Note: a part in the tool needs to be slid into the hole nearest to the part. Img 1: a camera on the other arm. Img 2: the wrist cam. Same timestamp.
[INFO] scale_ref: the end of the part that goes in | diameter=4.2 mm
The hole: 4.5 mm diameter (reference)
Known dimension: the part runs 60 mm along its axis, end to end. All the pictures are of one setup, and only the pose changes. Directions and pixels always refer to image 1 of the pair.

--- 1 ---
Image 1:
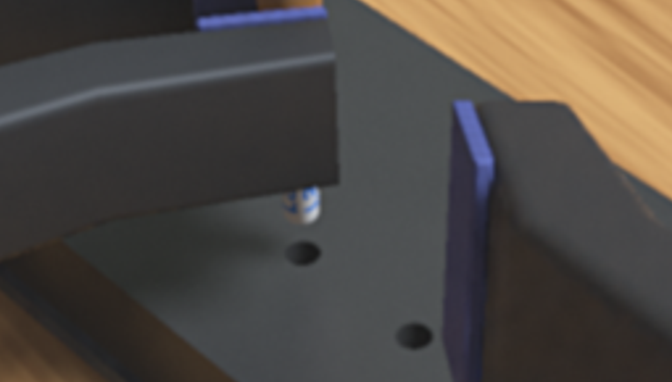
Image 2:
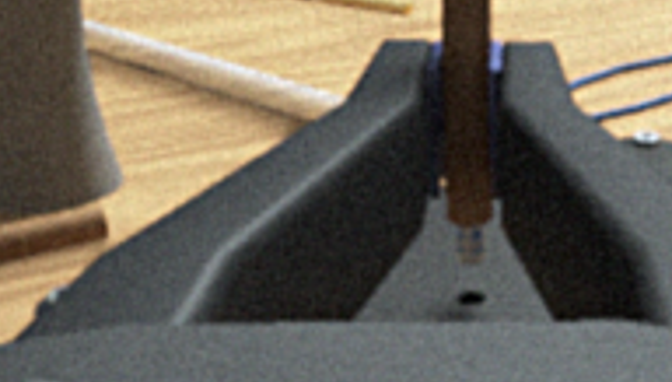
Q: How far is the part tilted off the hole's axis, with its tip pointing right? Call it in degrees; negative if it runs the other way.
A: 0
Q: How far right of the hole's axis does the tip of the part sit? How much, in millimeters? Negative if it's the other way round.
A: 0.0
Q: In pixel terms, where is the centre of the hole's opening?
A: (302, 253)
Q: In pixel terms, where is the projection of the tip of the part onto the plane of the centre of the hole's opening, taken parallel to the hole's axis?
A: (302, 253)

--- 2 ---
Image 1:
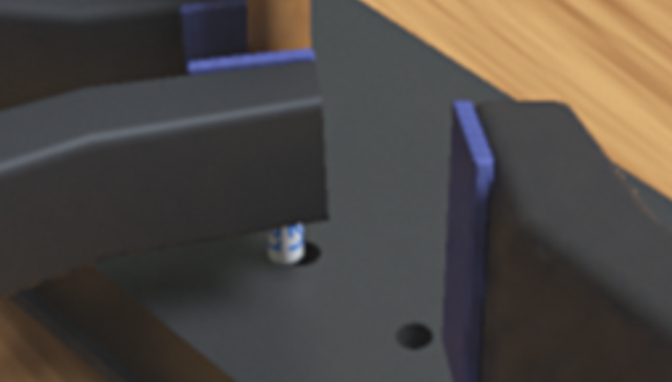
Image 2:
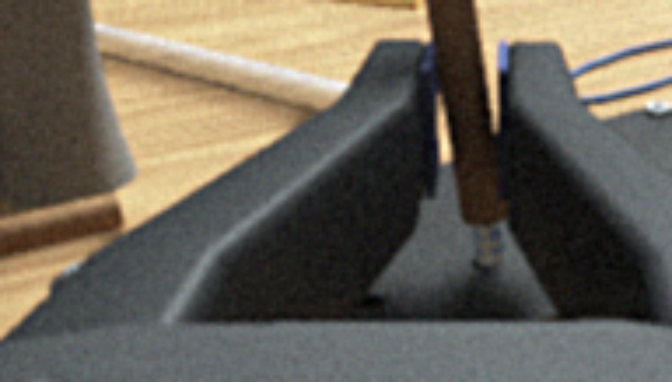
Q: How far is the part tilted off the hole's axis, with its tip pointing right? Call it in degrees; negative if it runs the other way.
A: -2
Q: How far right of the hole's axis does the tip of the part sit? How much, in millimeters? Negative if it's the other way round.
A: -2.2
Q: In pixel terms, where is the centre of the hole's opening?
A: (302, 253)
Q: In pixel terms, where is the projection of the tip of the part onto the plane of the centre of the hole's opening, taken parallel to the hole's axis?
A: (285, 261)

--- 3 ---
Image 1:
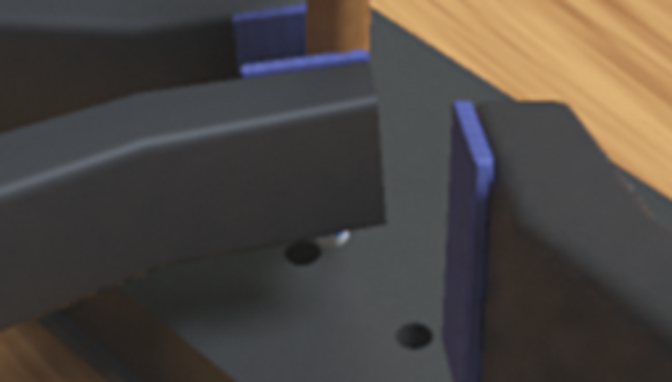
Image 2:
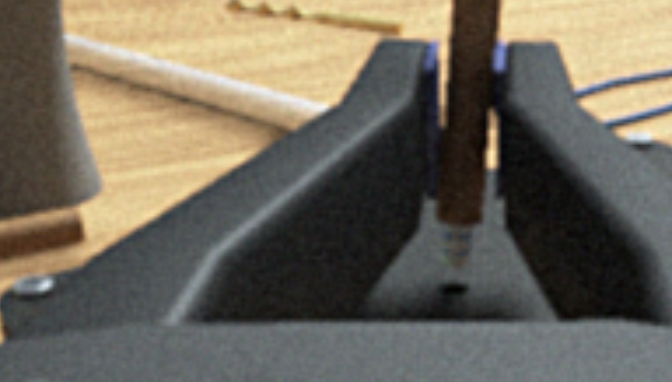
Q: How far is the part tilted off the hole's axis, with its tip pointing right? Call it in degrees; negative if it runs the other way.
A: -3
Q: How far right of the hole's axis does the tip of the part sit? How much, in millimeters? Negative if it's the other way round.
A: 3.5
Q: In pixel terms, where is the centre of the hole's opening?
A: (302, 253)
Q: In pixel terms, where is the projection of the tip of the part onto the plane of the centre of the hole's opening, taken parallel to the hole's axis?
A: (331, 251)

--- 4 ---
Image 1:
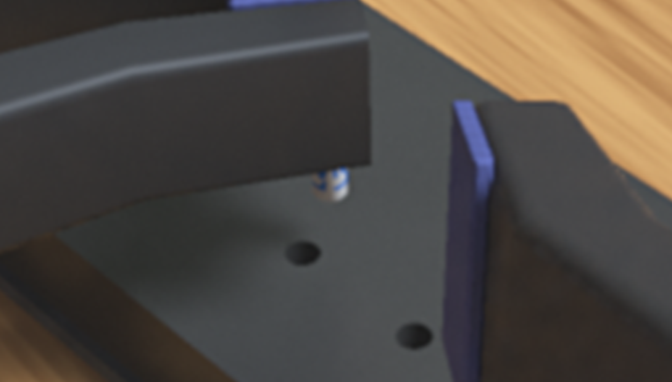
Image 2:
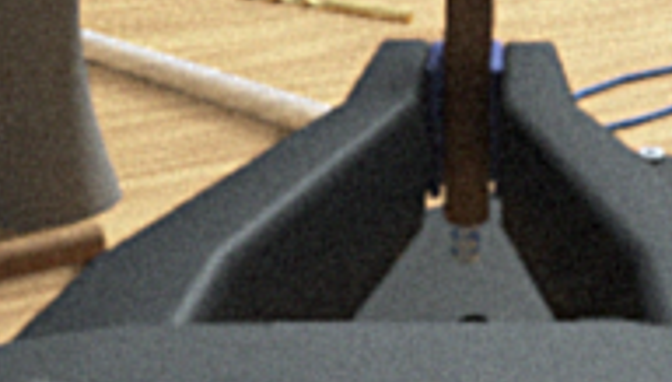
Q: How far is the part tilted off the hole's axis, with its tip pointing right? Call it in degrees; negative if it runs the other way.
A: 0
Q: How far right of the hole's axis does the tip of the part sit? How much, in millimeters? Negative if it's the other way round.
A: 3.6
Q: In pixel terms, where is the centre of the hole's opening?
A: (302, 253)
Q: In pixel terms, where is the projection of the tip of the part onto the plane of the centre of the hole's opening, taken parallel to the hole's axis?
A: (331, 243)

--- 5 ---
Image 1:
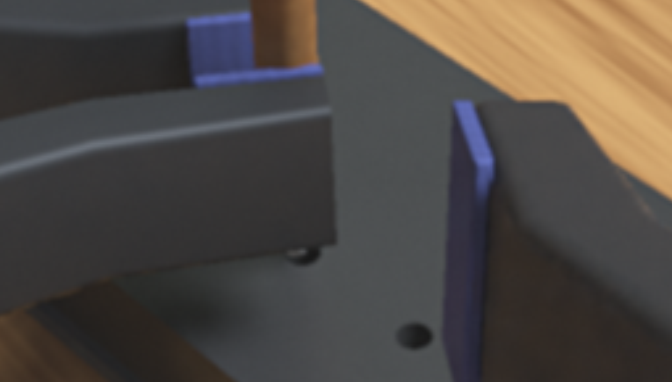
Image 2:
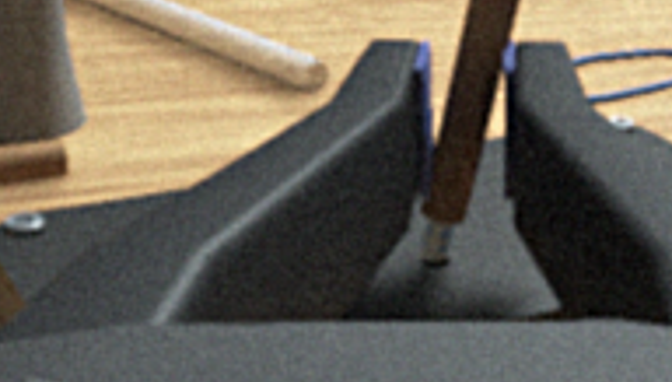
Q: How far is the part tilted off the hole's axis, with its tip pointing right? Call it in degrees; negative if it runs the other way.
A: 0
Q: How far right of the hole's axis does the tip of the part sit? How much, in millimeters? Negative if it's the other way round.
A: -1.0
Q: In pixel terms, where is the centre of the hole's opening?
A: (302, 253)
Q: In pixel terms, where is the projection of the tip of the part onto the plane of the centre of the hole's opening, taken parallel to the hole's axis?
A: (294, 251)

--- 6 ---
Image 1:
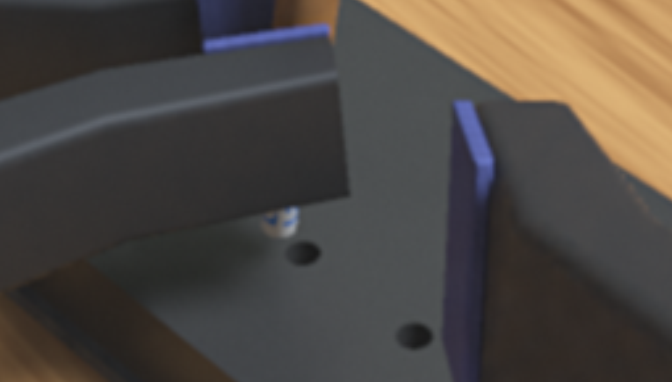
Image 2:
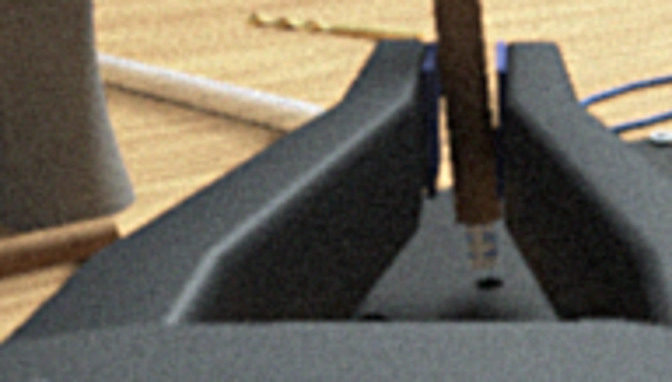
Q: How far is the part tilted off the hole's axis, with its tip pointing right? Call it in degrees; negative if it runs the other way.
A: -9
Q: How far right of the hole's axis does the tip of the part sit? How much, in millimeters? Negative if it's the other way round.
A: -2.8
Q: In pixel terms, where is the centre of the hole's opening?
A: (302, 253)
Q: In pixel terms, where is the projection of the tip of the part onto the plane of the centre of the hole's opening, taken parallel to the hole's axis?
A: (279, 253)
